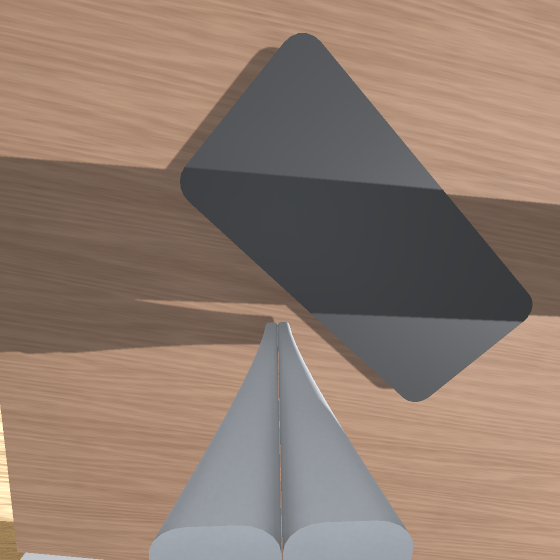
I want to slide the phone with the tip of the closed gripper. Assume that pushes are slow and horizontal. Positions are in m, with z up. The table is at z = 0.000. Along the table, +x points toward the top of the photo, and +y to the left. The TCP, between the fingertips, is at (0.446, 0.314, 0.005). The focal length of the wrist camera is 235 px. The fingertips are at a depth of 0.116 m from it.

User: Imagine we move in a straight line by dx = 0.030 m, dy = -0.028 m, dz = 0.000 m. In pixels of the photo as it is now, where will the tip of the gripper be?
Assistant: (337, 276)

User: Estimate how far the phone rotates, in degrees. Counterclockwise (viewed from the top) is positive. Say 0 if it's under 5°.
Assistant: 0

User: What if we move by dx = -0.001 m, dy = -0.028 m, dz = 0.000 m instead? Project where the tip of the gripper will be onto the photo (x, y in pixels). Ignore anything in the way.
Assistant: (333, 336)

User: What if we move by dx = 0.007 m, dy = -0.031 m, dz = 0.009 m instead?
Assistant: (345, 329)

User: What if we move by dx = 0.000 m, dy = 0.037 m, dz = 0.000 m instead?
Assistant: (202, 336)

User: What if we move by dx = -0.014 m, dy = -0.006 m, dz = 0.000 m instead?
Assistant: (288, 360)
